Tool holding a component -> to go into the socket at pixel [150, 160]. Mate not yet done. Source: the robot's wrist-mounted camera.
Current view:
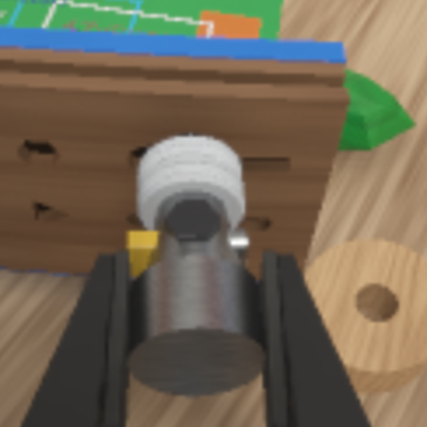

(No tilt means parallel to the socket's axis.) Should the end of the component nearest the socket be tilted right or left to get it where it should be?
right

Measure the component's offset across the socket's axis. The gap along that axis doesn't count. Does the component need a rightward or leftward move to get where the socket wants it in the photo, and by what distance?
Leftward, 7.0 mm

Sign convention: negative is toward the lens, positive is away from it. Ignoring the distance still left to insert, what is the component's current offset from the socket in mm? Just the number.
-4.9

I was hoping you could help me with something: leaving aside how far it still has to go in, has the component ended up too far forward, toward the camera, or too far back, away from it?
forward

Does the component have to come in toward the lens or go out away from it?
out

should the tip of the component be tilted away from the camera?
no

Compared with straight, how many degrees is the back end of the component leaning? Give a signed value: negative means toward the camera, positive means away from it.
-6°

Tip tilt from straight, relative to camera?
6° away from the camera.
